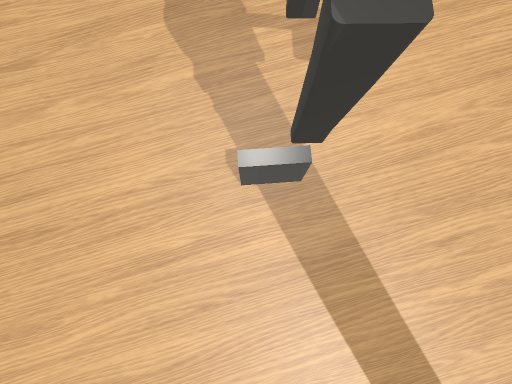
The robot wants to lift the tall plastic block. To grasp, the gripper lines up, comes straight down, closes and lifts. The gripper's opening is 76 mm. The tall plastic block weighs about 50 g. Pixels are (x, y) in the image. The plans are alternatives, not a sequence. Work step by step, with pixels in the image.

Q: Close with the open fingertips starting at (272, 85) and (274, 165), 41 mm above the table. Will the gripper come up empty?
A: Way in: a finger hits the tall plastic block at (288, 158).
Answer: Yes

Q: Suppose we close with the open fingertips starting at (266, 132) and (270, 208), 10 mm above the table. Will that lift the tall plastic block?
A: Way in: clear.
The fingers overlap it by 56 mm from their tips.
Width at the pads: 14 mm
Once gripped, the pads press on it head-on.
Weight: about 50 g
Center of mass: (272, 167), 3 mm horizontally from the middle of where it's gripped
The pads can hold that.
Answer: Yes.
